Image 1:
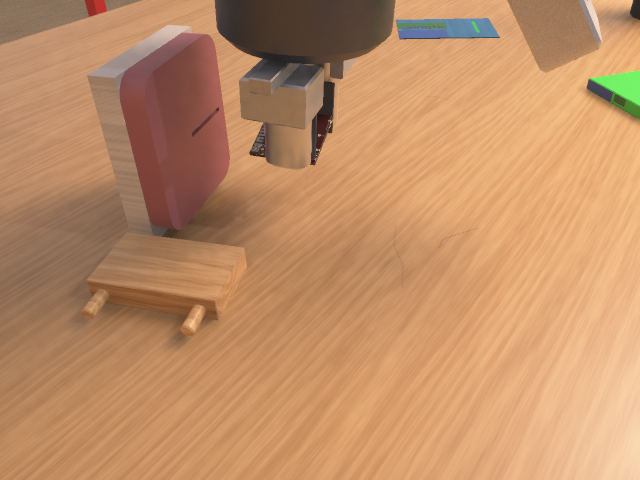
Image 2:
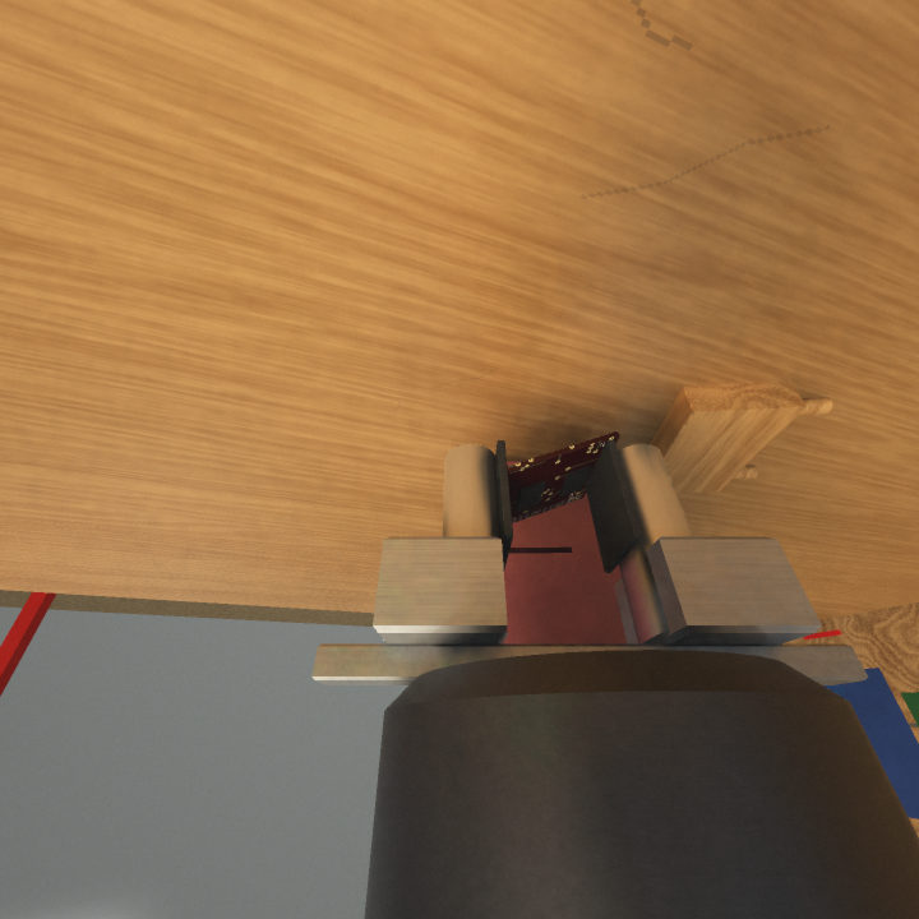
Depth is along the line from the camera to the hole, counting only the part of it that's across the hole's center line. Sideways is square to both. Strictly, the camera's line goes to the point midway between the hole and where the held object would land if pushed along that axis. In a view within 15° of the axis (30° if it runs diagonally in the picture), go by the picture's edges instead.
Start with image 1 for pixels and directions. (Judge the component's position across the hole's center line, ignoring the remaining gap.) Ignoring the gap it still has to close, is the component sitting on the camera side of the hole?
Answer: No
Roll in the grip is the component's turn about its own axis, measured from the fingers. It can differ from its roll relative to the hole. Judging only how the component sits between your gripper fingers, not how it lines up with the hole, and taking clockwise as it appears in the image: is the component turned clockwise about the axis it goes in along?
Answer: No
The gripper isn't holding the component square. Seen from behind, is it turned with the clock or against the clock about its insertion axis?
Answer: It's turned against the clock.
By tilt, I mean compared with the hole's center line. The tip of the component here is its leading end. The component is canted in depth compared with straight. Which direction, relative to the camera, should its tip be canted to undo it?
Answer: Toward the camera
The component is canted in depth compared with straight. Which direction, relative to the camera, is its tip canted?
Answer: Away from the camera
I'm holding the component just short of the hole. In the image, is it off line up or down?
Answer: down
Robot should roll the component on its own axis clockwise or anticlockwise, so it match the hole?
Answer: clockwise
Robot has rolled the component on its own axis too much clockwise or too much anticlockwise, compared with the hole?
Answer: anticlockwise
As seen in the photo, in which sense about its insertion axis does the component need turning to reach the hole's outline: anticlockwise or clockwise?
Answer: clockwise
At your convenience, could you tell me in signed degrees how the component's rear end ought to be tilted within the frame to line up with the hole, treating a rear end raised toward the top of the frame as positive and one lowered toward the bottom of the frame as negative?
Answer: +1.6°
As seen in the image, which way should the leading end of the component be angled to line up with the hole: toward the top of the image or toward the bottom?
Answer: bottom
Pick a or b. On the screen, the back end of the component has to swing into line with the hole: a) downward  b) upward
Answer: b
